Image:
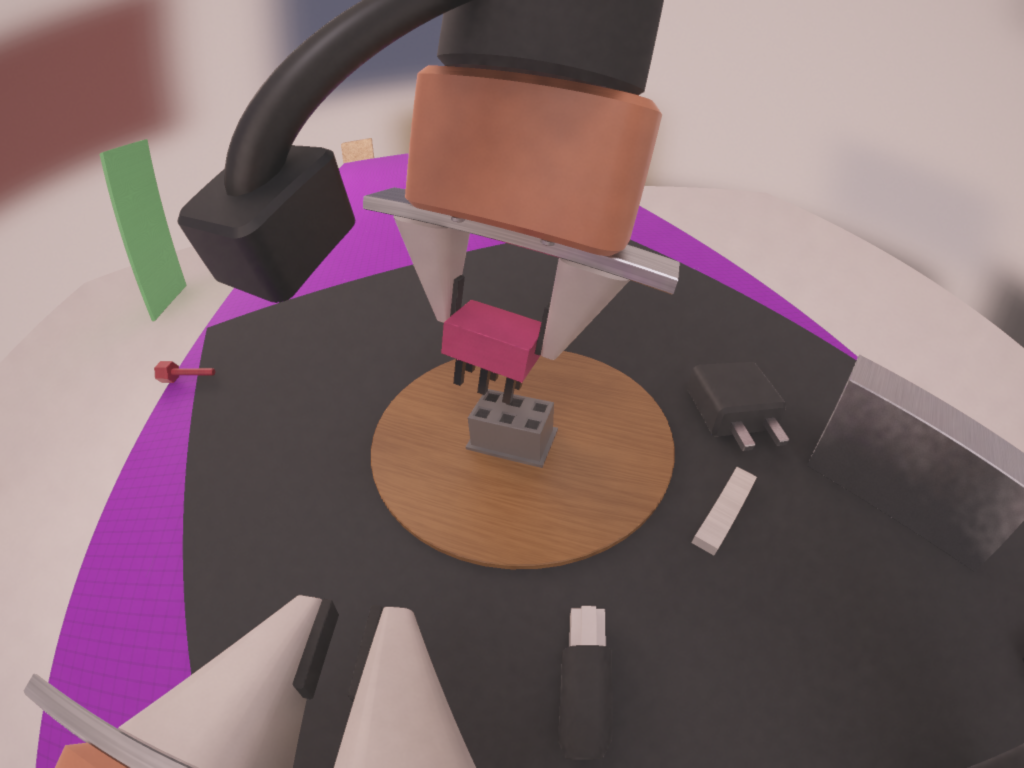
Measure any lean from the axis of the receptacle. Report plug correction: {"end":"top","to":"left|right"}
{"end":"top","to":"left"}
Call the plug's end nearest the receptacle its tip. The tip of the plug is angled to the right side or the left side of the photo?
It is angled to the left side.
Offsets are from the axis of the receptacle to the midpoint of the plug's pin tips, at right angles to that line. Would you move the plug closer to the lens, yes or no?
Yes
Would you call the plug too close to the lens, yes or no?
No
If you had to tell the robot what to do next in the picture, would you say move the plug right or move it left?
I'd say move it right.
